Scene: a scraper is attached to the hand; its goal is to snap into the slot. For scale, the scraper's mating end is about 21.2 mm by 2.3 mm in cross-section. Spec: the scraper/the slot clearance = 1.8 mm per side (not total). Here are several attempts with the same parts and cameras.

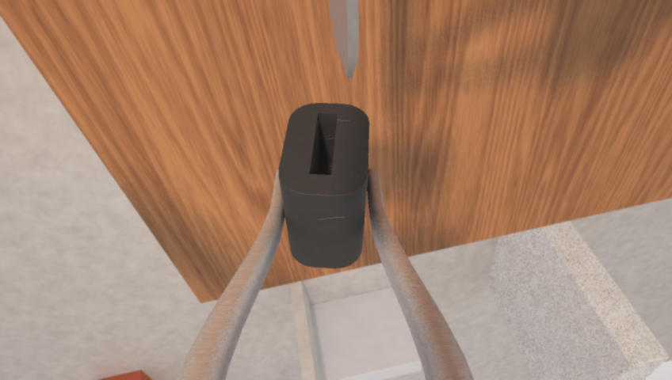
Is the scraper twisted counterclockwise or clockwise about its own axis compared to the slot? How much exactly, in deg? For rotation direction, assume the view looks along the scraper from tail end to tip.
Counterclockwise, 15°
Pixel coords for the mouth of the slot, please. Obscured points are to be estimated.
[324, 141]
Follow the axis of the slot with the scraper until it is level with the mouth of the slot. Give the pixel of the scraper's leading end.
[343, 136]

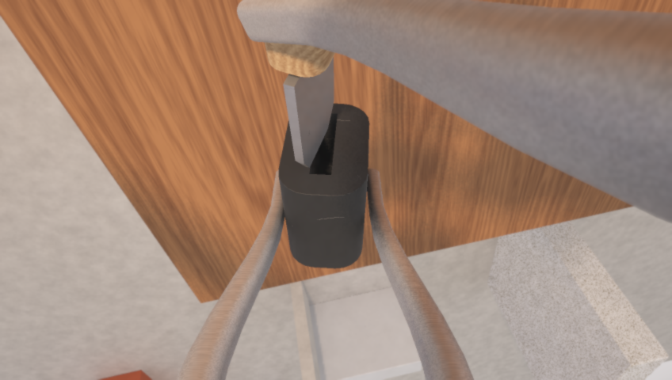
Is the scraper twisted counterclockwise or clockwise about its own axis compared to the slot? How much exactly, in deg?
Clockwise, 16°
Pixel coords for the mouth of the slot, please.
[324, 141]
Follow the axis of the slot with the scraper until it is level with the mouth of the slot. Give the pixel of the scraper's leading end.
[317, 153]
